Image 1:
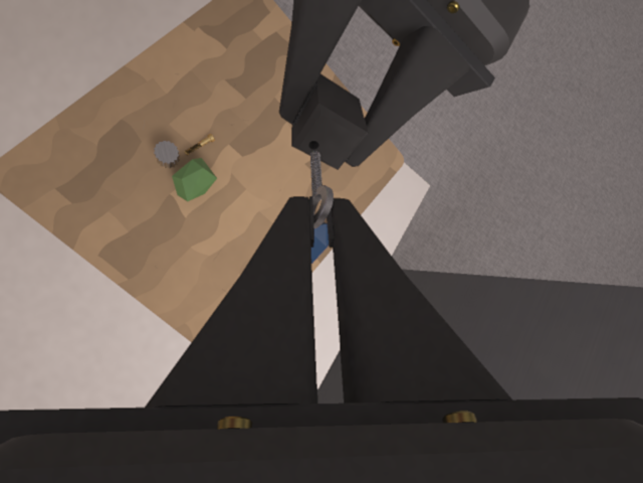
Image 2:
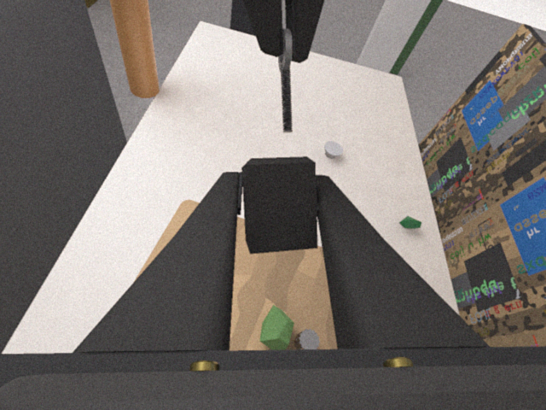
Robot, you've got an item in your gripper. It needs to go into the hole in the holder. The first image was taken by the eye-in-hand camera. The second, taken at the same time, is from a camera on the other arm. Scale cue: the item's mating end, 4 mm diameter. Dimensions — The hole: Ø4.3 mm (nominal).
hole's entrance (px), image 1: (313, 145)
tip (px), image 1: (315, 155)
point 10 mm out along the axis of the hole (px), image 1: (314, 159)
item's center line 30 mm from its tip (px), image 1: (318, 207)
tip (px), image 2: (287, 132)
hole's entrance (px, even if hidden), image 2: (285, 159)
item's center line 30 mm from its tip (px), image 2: (284, 50)
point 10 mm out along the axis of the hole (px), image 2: (284, 133)
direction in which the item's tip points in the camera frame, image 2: [0.04, 0.99, 0.09]
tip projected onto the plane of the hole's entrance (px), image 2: (288, 159)
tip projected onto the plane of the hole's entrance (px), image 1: (314, 140)
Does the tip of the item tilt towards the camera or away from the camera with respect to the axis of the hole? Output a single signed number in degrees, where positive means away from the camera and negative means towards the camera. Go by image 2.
0
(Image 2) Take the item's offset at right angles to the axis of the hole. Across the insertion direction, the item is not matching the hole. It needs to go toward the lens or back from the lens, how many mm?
Back from the lens, 1.6 mm.
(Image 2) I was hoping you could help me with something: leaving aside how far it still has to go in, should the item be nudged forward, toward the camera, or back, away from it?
back
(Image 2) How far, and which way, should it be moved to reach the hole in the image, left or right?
1.3 mm left
